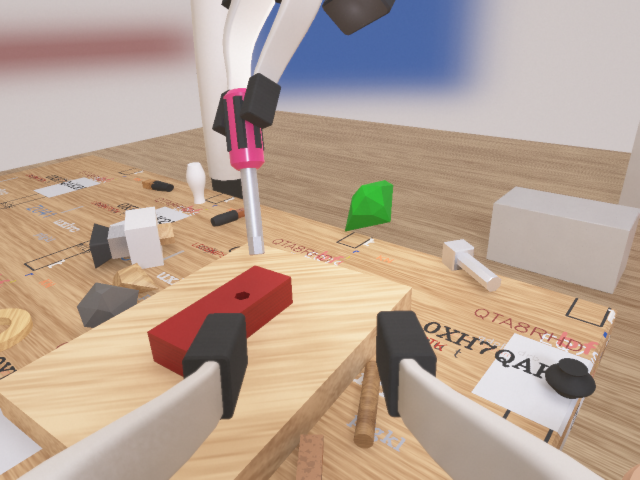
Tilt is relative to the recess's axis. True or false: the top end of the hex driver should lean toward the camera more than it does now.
True

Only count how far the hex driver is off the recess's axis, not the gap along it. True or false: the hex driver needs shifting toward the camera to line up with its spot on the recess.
False

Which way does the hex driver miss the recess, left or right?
right

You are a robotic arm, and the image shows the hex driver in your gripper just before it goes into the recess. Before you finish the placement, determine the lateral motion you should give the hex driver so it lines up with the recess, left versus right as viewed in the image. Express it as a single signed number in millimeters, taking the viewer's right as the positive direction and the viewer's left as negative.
-10.9 mm

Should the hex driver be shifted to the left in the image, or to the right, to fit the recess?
It should be shifted to the left.
